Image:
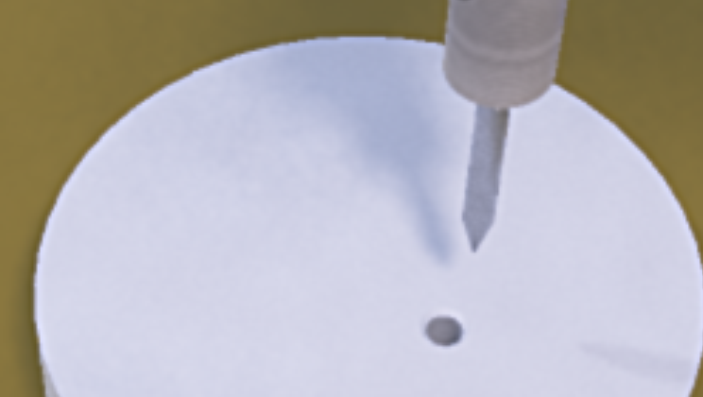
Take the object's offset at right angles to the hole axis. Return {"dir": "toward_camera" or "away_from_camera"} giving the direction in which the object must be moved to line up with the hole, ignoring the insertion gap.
{"dir": "toward_camera"}
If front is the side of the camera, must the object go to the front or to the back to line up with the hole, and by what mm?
To the front, 1.7 mm.
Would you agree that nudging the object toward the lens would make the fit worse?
No
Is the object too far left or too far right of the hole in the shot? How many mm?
Right, 1.8 mm
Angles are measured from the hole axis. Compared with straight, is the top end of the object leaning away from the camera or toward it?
Away
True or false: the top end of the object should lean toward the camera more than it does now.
True
